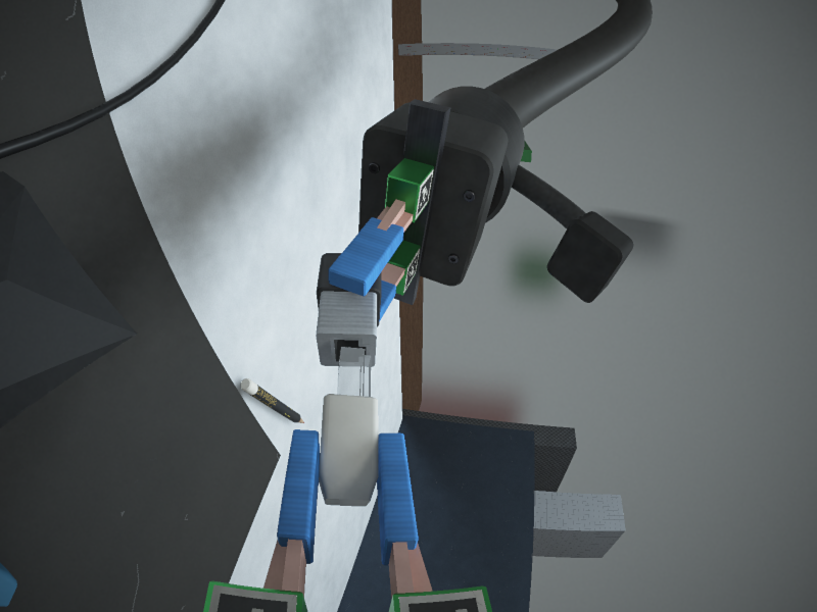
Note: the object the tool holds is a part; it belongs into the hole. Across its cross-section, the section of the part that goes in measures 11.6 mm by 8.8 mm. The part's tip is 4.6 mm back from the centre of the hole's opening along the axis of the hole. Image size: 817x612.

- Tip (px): [351, 357]
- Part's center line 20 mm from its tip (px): [348, 422]
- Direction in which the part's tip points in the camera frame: [-0.03, -0.79, 0.61]
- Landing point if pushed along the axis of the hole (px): [351, 344]
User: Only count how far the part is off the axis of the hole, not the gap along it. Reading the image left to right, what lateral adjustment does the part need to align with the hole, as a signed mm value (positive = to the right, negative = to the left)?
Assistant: -1.4 mm
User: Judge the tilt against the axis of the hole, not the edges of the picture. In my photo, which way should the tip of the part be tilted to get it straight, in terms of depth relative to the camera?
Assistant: Away from the camera
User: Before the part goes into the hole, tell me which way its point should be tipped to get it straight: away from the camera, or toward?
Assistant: Away
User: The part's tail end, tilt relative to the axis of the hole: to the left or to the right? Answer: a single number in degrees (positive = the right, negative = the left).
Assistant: 0
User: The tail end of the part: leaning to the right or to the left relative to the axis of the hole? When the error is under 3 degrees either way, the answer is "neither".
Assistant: neither
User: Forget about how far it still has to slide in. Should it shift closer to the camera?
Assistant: No
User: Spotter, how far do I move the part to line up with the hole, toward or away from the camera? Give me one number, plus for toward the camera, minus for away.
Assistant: -3.9 mm
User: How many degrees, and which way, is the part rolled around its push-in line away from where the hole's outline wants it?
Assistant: 6° clockwise.
